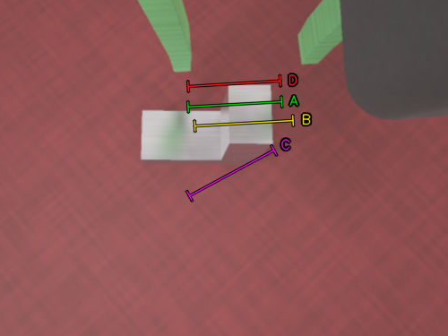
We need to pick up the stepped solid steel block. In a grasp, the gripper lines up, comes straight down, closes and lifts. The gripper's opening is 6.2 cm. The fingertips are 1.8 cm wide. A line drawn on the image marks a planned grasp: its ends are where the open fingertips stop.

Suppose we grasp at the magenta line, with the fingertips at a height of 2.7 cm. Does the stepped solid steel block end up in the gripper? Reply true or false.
false
